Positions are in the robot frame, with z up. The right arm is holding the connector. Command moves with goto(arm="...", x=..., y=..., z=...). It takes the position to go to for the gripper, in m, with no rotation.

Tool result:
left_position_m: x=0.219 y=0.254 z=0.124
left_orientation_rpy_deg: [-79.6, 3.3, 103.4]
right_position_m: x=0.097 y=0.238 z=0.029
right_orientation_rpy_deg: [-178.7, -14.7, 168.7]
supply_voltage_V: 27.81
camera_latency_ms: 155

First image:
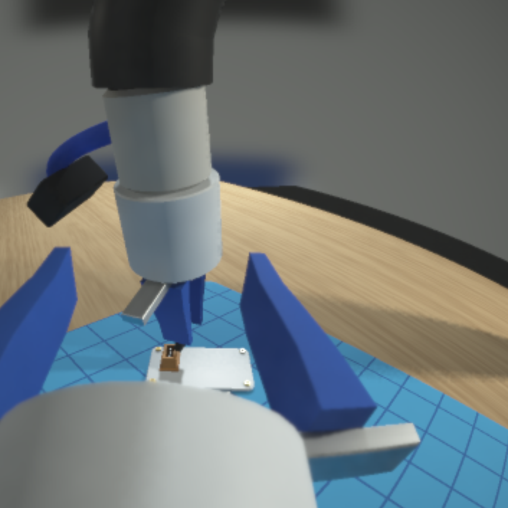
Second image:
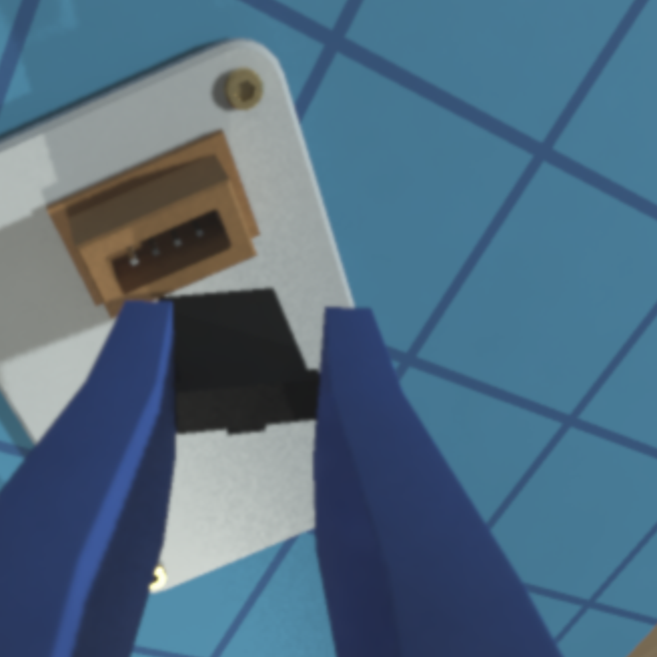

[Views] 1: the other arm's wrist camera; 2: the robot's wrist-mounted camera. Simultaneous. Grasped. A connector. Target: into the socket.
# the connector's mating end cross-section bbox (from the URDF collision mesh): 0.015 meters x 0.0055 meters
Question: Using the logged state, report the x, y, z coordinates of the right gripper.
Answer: x=0.097 y=0.238 z=0.029

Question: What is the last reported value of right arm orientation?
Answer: [-178.7, -14.7, 168.7]
